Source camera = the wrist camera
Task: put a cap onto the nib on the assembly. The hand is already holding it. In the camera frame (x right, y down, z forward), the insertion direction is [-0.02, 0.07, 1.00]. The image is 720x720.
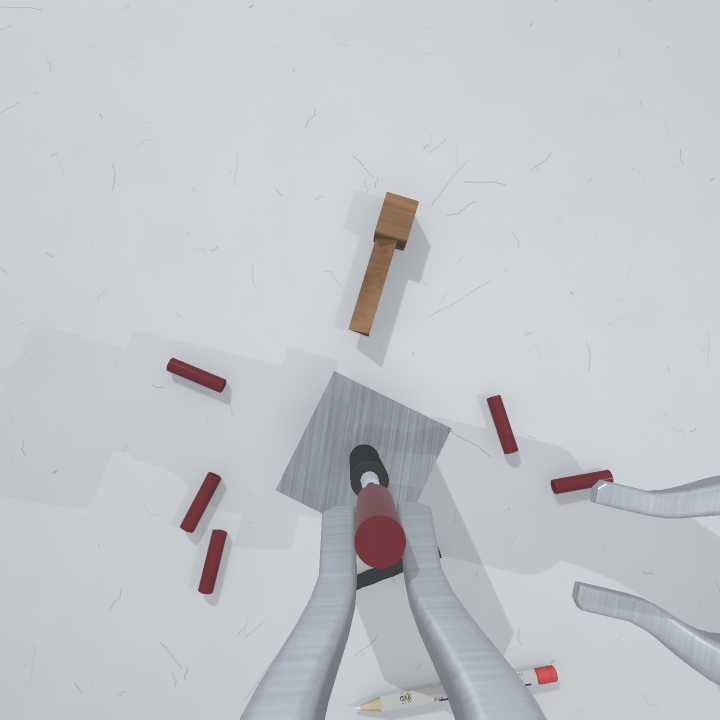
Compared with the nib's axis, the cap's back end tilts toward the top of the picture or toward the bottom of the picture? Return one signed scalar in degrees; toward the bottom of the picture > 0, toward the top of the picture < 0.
-1.0

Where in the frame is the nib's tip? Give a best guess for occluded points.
[372, 492]

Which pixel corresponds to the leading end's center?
[374, 502]

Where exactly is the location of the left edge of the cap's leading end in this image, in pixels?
[356, 502]

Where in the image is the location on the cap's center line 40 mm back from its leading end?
[380, 541]

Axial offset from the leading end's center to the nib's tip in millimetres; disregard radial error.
Hard to tell from nearly end-on: roughly 7 to 24 mm. A look from the side would settle it.

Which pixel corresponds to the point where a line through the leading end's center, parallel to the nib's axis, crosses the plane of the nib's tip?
[372, 493]

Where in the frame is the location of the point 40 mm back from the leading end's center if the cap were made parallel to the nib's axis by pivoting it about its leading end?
[385, 545]

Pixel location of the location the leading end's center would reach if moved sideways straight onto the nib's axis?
[374, 501]
